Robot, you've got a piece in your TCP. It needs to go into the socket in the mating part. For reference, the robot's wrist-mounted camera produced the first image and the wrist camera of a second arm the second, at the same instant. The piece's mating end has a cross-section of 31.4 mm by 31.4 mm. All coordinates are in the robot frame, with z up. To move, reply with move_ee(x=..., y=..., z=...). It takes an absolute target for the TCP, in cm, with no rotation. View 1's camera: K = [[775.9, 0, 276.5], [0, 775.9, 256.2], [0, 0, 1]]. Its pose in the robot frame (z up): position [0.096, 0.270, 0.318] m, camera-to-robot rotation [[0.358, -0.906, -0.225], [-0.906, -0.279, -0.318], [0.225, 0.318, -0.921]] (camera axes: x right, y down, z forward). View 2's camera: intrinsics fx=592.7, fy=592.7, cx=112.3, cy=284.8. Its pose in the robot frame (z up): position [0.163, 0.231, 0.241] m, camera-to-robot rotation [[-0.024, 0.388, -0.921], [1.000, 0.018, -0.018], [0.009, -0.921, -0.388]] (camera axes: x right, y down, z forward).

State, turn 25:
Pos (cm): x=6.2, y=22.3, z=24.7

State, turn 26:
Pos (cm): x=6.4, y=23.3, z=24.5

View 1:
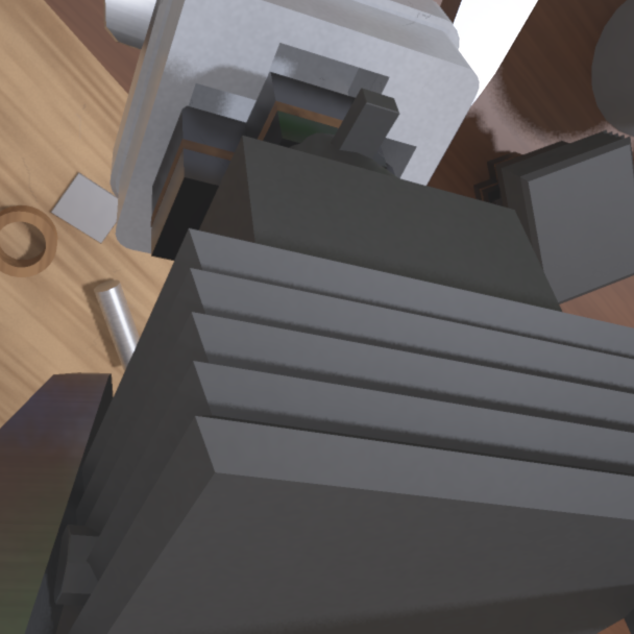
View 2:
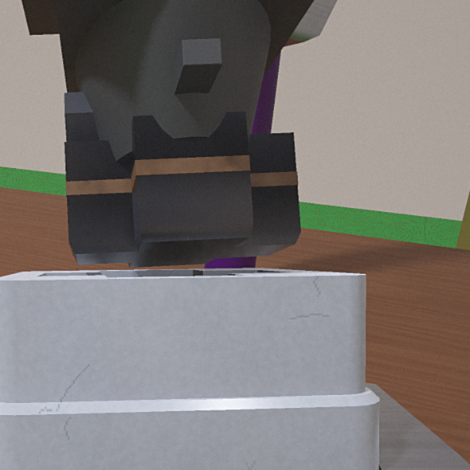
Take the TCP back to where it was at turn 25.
move_ee(x=6.2, y=22.3, z=24.7)
